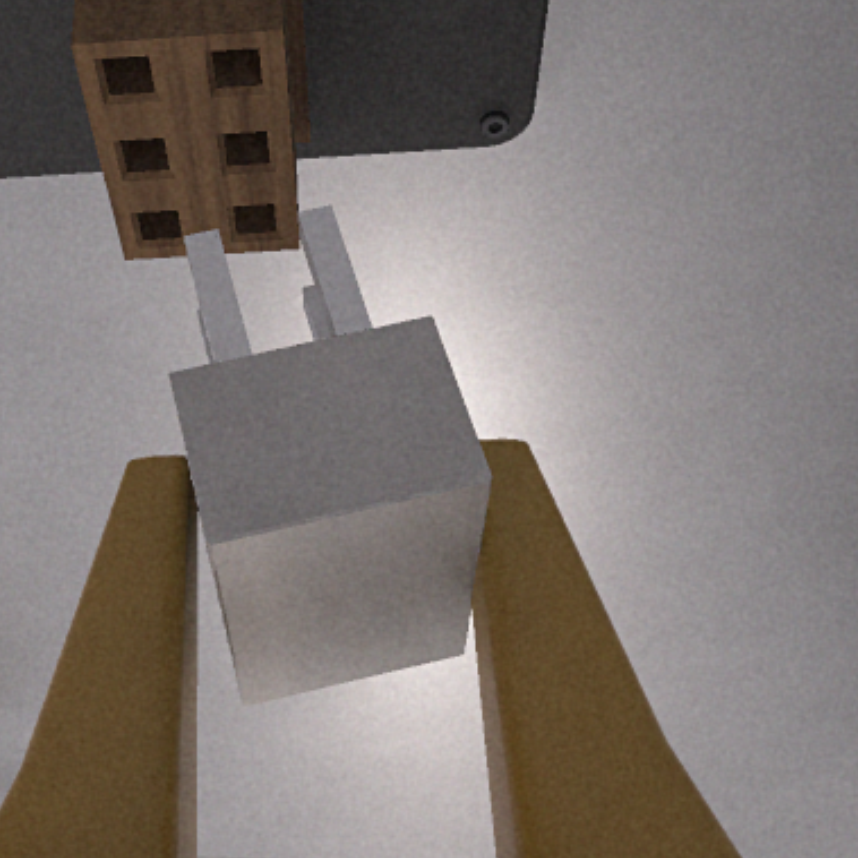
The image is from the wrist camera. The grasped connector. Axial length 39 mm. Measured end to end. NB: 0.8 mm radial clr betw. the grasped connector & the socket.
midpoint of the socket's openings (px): (196, 156)
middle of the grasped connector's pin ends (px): (266, 305)
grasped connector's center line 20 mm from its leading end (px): (308, 450)
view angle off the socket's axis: 44.8°
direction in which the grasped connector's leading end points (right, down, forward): [-0.22, -0.83, 0.51]
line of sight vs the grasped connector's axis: 51.3°
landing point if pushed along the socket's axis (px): (263, 177)
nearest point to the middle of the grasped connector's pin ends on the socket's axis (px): (194, 286)
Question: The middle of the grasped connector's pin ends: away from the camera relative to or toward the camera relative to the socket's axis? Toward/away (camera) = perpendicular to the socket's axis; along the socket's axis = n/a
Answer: away
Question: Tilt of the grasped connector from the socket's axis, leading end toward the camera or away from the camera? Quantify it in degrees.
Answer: 1.1° away
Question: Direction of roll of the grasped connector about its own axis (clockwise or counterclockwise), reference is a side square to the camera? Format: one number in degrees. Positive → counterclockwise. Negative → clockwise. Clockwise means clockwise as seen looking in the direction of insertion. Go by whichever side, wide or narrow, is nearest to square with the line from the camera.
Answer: -6.5
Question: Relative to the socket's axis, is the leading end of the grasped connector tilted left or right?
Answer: left
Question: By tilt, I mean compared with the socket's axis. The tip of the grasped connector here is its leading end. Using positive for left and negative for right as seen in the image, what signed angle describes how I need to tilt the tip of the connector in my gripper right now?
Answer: -11.6°
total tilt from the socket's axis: 11.6°
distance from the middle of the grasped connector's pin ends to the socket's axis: 8.7 mm
